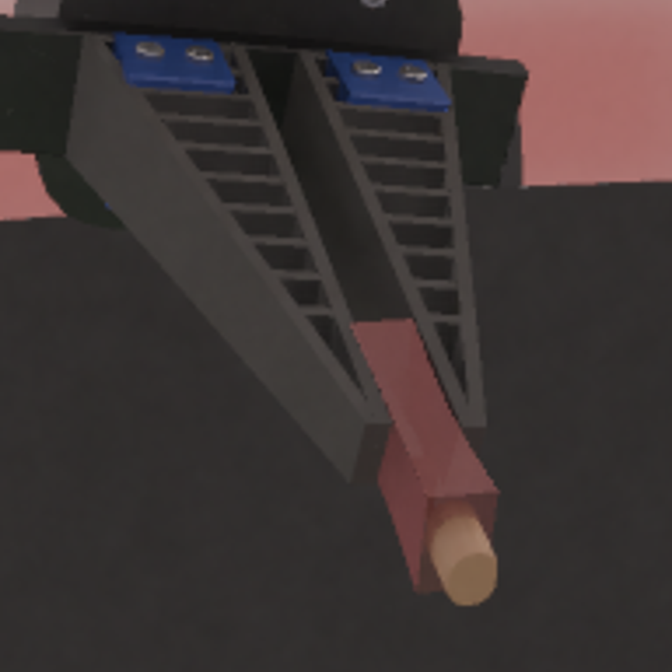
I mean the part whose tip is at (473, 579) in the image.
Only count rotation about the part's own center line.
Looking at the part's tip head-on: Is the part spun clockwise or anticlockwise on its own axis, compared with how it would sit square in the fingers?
anticlockwise
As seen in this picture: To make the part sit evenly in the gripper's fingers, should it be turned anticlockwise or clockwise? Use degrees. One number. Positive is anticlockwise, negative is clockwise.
-8
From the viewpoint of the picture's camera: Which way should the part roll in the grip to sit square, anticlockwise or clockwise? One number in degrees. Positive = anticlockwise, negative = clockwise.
-8
